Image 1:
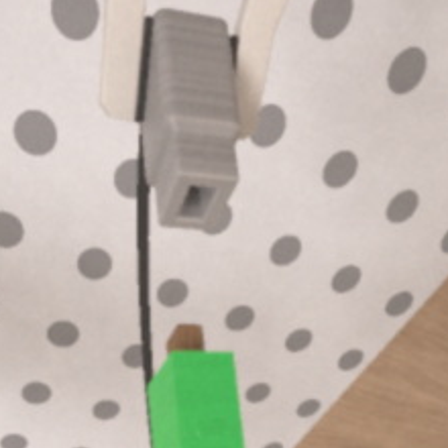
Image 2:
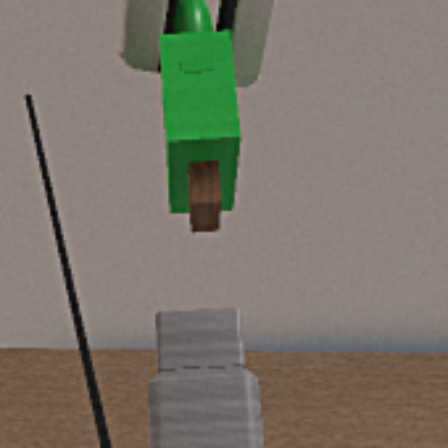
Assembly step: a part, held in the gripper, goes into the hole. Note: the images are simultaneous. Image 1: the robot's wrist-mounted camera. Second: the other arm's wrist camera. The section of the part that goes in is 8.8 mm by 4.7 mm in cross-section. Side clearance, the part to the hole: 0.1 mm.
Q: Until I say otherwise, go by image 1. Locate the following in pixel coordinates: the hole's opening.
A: (197, 205)
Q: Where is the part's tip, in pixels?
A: (183, 333)
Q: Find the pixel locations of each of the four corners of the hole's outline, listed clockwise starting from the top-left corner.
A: (190, 187), (217, 190), (202, 221), (177, 219)
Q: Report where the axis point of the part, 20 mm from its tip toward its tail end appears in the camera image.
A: (194, 437)
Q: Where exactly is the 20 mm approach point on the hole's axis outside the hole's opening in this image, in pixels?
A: (208, 305)
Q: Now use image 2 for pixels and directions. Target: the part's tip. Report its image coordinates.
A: (206, 217)
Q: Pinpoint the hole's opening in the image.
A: (197, 329)
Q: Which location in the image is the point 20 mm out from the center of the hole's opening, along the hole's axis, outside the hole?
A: (190, 202)
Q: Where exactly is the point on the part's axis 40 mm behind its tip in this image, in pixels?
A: (188, 14)
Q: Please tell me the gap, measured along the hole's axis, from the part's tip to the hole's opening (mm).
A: 22 mm
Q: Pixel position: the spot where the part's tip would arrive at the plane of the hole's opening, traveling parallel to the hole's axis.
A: (214, 347)
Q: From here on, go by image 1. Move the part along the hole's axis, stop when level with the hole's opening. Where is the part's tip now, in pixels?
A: (172, 229)
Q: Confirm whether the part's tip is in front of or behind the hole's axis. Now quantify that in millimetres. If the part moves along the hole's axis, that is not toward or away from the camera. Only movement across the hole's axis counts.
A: behind, 6 mm
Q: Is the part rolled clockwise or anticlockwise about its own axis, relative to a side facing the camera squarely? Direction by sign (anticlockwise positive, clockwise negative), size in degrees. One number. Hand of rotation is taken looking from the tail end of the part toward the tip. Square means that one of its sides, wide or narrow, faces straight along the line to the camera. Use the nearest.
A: -18
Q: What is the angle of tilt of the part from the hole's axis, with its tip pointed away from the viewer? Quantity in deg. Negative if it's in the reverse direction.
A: -2
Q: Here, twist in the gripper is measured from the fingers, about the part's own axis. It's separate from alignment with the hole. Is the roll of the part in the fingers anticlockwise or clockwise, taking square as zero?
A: clockwise
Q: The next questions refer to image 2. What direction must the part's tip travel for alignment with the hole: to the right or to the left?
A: left
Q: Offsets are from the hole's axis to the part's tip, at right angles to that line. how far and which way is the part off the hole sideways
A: 2 mm right
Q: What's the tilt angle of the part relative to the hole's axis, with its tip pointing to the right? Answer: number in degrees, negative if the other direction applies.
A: 1
